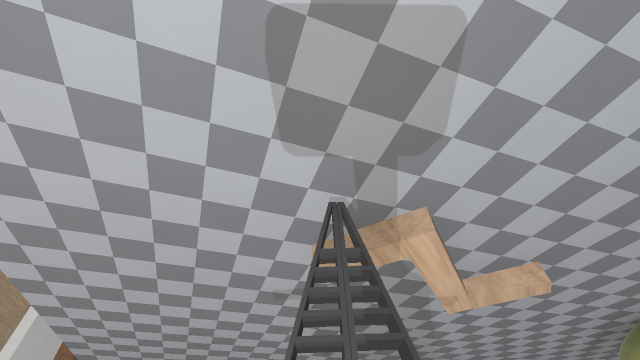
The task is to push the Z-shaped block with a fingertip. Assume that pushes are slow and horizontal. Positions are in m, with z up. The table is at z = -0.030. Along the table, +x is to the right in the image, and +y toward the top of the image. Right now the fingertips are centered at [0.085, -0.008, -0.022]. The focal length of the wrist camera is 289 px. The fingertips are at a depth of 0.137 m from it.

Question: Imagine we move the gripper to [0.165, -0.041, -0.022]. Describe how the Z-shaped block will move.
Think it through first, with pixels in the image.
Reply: The push goes from [335, 206] to [476, 239].
In the image, it goes mostly right.
The center of mass is at [439, 270].
The push's line passes above the center of mass.
Pushing right, above the center of mass, turns it clockwise.
Answer: It slides, and turns clockwise by about 25° (seen from above).

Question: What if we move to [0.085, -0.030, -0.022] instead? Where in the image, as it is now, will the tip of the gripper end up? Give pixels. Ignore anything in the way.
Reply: [334, 232]

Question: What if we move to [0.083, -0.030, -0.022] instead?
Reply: [331, 232]

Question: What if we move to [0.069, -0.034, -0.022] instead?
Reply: [305, 238]

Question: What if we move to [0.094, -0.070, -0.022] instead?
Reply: [346, 268]
